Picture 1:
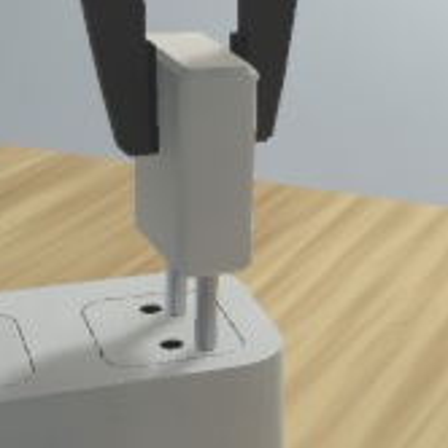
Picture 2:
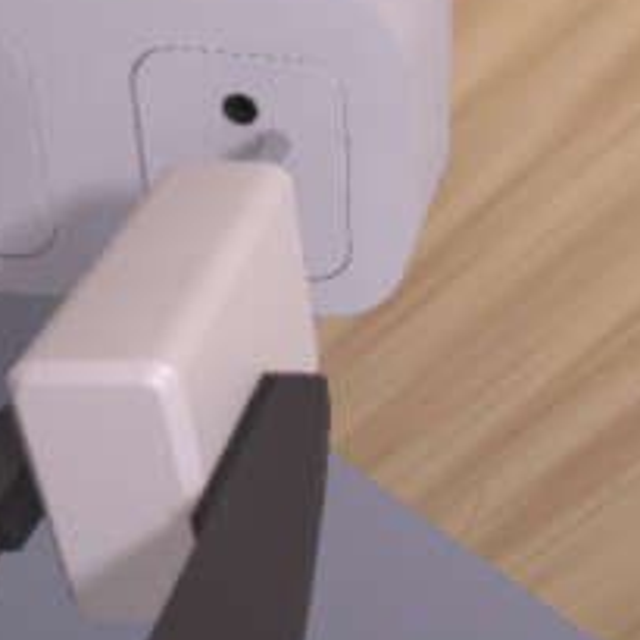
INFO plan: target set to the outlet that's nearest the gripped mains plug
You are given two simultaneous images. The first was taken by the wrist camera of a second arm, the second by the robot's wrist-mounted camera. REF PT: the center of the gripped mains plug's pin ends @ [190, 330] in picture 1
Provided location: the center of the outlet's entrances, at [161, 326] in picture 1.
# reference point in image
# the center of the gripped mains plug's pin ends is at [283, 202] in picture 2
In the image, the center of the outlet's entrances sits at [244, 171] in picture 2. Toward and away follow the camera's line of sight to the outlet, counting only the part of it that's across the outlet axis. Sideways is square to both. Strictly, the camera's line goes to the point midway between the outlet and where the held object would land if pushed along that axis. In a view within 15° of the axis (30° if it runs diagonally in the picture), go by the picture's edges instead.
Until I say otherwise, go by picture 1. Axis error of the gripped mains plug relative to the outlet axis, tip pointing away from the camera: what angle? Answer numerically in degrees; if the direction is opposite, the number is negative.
-1
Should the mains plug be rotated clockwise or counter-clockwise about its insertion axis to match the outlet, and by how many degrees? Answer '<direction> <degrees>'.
clockwise 5
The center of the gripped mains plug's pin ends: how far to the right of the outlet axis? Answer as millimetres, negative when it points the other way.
+6.0
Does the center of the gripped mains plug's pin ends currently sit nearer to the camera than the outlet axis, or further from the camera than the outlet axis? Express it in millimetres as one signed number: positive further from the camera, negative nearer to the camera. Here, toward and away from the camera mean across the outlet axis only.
-3.1
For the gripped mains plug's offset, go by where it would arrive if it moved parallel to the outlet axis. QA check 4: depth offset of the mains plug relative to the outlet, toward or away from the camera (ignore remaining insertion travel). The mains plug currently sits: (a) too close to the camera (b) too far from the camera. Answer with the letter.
a
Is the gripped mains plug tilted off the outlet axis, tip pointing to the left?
Yes
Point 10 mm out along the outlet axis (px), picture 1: [159, 282]
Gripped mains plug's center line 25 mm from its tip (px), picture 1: [192, 216]
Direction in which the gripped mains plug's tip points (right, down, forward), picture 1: [-0.07, 0.95, 0.31]
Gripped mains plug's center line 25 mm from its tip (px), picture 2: [229, 302]
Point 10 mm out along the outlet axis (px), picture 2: [219, 206]
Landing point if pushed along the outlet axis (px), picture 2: [284, 201]
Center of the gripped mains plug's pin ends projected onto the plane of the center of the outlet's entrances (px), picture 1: [190, 331]
